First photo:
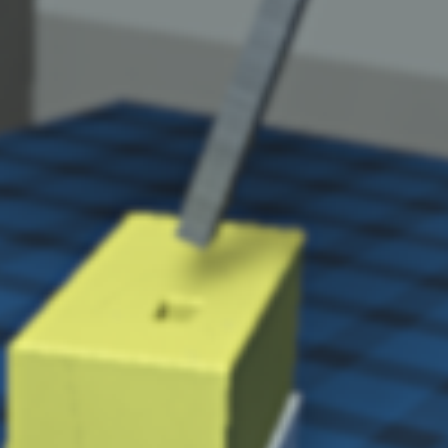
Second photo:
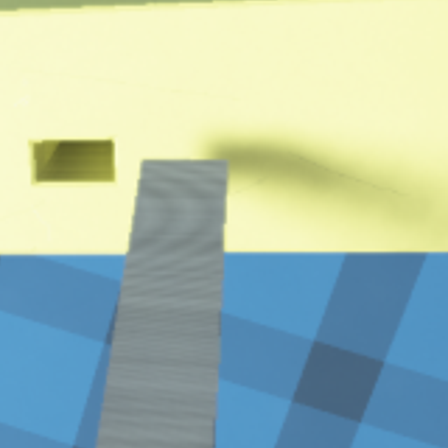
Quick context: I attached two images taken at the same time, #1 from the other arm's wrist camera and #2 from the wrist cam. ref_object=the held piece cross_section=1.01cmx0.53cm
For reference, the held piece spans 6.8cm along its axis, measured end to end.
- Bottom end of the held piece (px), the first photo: (196, 235)
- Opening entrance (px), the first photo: (176, 309)
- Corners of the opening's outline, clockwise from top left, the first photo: (166, 297), (200, 301), (187, 322), (151, 318)
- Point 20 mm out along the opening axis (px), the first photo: (182, 184)
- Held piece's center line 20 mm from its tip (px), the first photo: (238, 123)
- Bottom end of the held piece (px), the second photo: (184, 177)
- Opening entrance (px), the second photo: (73, 162)
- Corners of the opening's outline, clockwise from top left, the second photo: (32, 141), (113, 140), (115, 182), (35, 183)
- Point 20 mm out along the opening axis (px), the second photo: (47, 214)
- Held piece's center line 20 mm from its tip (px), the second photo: (173, 285)
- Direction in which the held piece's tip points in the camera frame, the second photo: [0.16, -0.57, 0.81]
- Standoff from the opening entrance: 8.0 mm
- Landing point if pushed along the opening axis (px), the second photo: (188, 158)
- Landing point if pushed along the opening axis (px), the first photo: (193, 282)
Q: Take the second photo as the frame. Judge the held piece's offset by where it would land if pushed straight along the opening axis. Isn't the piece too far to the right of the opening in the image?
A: Yes
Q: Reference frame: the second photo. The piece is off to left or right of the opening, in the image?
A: Right
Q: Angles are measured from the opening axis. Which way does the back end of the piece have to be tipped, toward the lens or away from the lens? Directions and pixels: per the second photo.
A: Toward the lens
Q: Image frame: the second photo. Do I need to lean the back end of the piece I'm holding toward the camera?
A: Yes.
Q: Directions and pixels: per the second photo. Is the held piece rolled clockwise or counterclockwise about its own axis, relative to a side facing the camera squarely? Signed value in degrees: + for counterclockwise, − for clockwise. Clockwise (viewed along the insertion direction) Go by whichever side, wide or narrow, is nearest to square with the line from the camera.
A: +5
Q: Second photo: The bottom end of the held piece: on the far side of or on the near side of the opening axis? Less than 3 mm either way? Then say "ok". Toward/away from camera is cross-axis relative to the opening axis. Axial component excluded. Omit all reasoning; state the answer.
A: Near side
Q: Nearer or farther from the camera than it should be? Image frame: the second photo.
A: nearer
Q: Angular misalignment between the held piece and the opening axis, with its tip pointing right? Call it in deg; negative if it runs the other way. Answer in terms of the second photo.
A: -6
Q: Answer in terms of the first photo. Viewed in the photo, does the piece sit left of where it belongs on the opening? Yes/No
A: No
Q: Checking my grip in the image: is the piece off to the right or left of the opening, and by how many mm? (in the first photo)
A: Right, 2.5 mm
